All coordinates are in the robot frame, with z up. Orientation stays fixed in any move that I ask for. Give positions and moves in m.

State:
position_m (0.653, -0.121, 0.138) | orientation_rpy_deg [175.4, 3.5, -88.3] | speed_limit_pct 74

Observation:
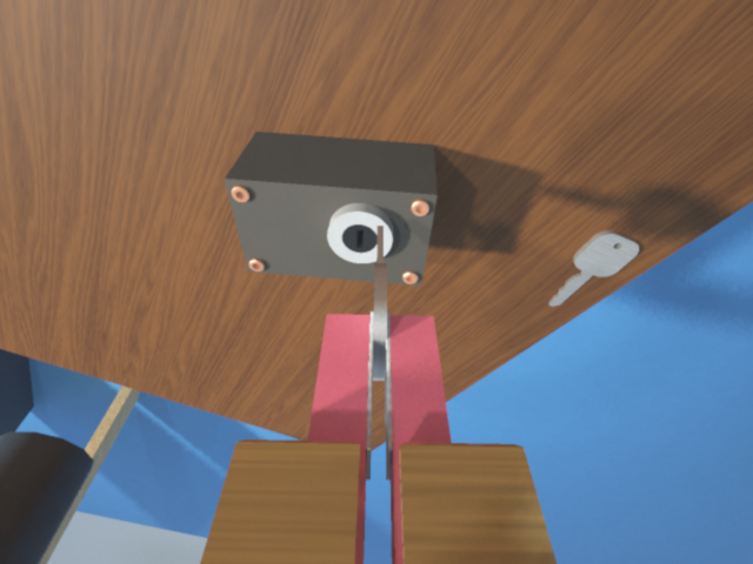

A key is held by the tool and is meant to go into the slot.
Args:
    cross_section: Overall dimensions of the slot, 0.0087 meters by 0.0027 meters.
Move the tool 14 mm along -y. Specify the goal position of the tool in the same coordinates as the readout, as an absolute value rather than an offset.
(0.653, -0.135, 0.138)
